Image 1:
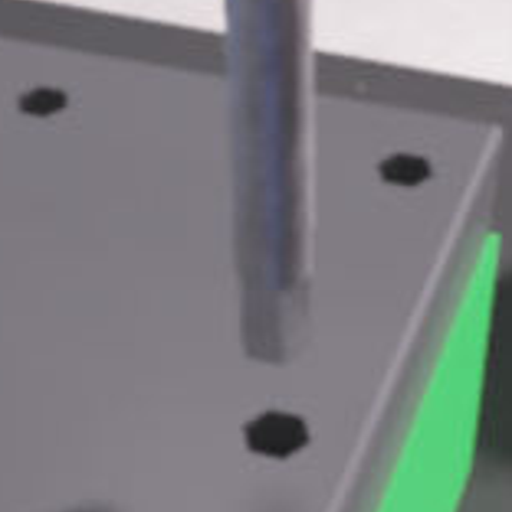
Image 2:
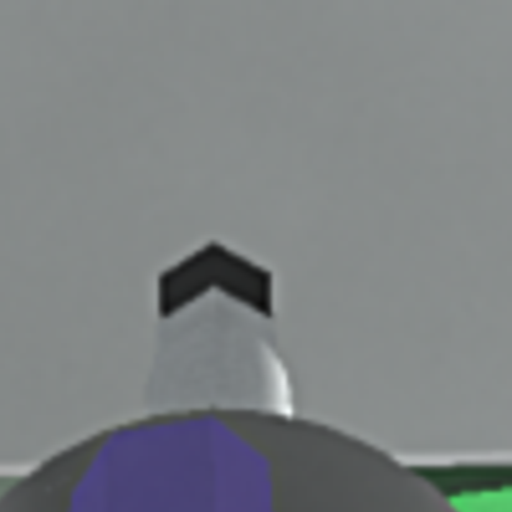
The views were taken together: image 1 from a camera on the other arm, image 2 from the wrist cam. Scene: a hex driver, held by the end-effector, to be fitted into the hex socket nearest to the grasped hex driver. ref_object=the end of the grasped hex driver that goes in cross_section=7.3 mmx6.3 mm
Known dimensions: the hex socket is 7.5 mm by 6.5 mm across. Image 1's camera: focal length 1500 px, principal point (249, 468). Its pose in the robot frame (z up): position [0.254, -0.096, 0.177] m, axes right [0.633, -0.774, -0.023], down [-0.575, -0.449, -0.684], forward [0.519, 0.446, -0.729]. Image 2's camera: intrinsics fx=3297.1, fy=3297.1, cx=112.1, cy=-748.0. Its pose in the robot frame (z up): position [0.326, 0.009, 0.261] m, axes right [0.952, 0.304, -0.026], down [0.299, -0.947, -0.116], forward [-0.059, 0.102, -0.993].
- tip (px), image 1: (274, 344)
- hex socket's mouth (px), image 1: (276, 434)
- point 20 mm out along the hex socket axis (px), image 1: (274, 286)
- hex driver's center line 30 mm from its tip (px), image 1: (270, 78)
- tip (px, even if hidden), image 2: (216, 355)
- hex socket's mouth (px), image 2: (215, 308)
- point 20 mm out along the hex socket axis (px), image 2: (217, 386)
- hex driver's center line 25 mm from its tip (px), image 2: (219, 472)
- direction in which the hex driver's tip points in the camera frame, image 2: [0.03, 0.12, 0.99]
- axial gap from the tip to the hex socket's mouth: 1.3 cm
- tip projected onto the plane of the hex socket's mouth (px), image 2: (215, 307)
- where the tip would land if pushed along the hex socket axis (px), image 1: (276, 434)
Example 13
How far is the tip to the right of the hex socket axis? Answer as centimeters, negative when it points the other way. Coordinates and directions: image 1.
0.0
